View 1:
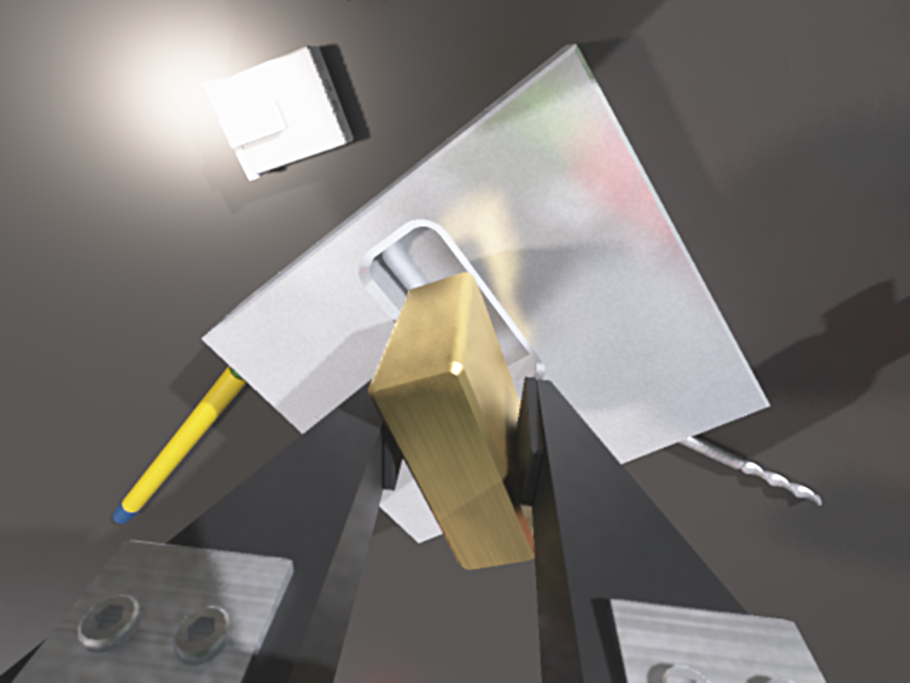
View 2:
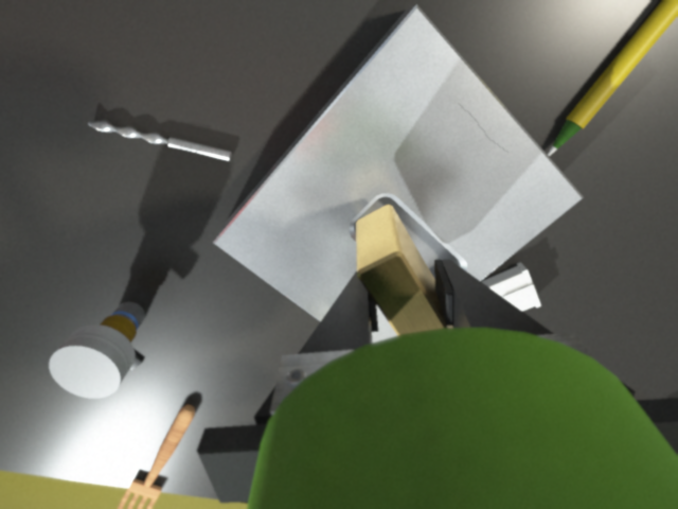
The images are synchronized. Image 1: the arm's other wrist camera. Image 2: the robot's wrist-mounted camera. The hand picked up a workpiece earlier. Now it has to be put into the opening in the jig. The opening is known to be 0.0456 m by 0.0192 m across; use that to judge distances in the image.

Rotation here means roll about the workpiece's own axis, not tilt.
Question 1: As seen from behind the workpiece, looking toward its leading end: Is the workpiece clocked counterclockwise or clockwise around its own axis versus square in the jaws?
Counterclockwise
